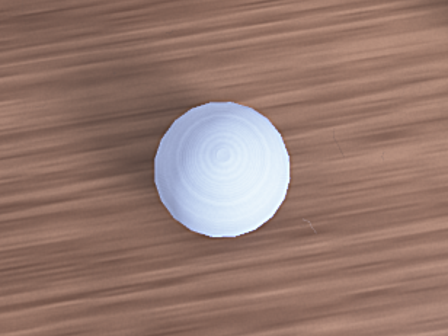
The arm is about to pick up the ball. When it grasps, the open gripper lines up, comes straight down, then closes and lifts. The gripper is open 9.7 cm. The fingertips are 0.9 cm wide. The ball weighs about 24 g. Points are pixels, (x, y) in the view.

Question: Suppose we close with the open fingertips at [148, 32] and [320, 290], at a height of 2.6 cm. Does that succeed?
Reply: Yes.
